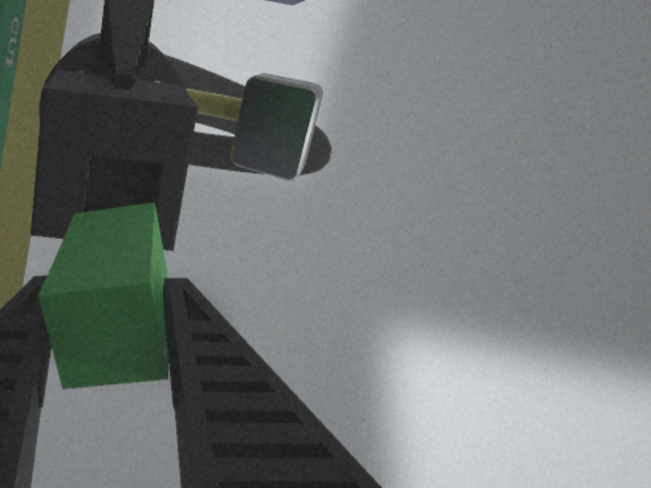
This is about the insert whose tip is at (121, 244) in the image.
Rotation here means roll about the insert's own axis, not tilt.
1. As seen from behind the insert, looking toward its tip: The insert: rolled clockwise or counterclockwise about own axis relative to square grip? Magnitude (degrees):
Counterclockwise, 12°

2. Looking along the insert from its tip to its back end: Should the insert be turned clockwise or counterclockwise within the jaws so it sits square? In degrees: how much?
Counterclockwise, 12°
